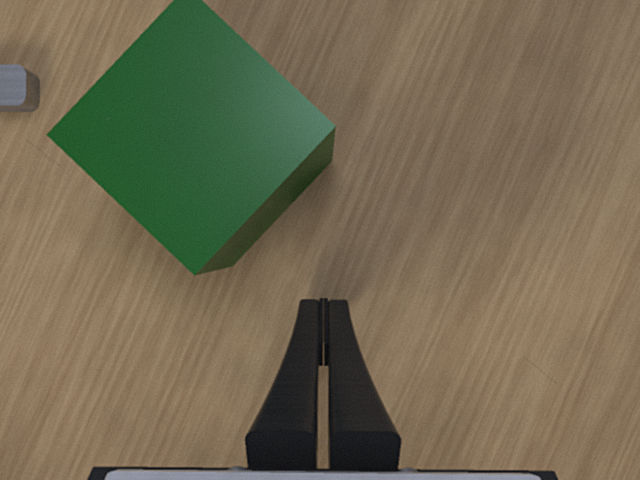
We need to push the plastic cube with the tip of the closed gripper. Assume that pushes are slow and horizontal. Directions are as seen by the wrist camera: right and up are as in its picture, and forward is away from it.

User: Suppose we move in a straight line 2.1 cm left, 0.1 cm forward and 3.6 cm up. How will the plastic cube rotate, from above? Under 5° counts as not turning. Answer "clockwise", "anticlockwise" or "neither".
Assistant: neither
